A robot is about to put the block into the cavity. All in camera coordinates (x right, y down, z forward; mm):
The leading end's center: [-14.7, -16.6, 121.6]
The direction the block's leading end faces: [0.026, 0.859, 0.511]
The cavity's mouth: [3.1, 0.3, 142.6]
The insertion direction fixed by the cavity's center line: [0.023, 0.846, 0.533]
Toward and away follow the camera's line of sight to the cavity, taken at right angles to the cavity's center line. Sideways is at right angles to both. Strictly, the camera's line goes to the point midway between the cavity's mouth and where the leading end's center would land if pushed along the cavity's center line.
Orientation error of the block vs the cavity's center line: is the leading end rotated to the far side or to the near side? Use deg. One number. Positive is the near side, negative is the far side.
1
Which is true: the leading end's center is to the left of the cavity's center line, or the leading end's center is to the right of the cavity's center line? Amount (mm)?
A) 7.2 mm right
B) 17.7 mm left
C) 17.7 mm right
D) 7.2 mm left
B
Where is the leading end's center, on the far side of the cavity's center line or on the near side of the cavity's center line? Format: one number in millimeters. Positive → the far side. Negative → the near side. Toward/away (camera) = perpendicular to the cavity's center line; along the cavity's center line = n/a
-7.7
